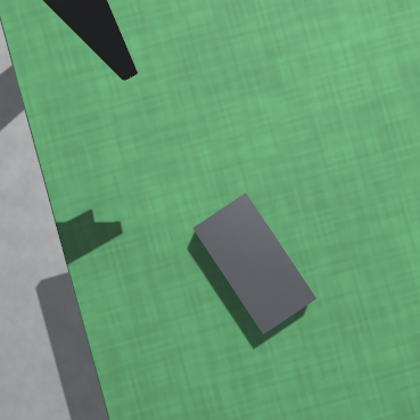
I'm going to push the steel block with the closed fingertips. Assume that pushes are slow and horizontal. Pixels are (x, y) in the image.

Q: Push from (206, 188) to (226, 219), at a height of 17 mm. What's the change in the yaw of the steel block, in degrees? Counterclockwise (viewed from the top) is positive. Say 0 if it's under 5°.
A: 0

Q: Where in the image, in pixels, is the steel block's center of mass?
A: (254, 261)
